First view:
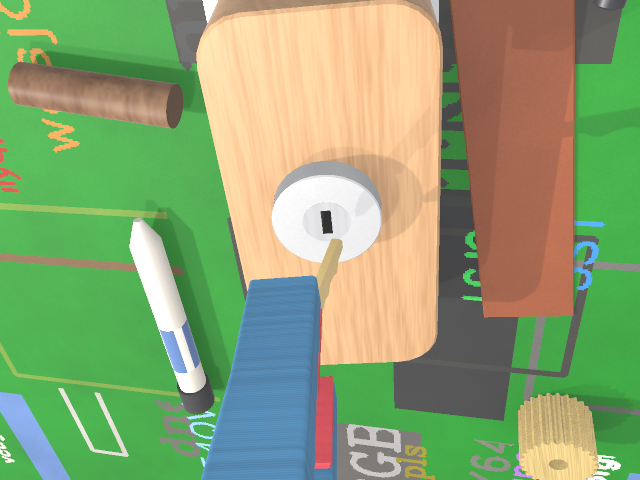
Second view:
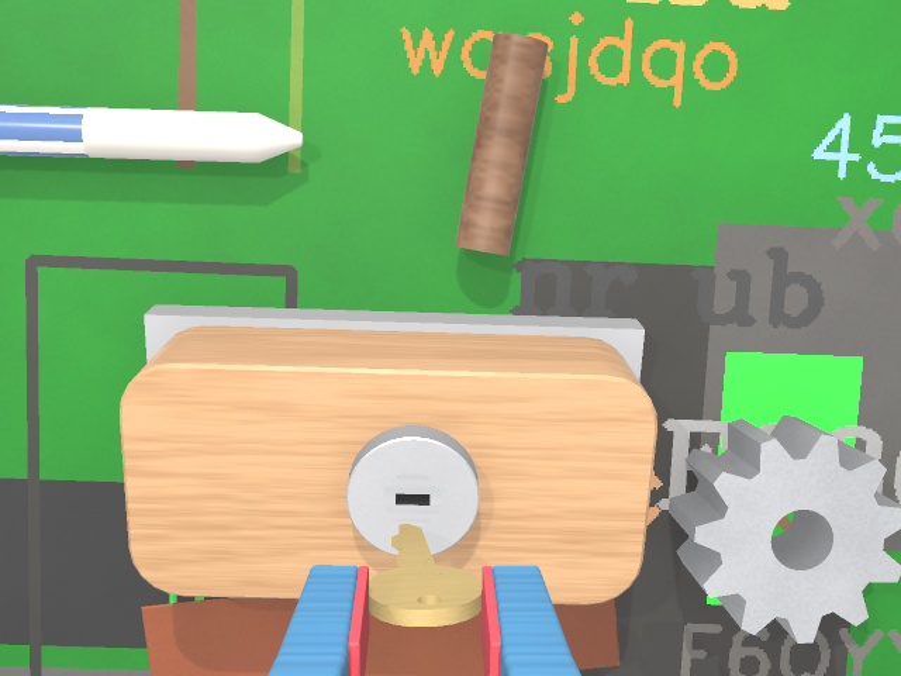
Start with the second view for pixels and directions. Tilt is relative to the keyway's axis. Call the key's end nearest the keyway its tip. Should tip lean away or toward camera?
toward
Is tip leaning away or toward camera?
away
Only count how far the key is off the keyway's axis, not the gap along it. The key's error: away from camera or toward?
Away from the camera.
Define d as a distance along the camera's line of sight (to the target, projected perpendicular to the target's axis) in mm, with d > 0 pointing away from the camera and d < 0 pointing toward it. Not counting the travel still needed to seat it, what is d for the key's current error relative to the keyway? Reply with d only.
3.1
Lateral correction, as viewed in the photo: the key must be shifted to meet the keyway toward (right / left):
Right
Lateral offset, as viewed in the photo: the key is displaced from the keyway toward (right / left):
Left
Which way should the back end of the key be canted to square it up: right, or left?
It should be canted left.
